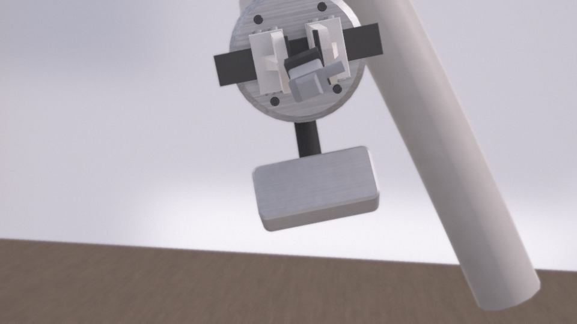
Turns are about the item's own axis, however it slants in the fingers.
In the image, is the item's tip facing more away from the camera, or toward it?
Toward
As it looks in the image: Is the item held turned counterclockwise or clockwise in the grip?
Counterclockwise
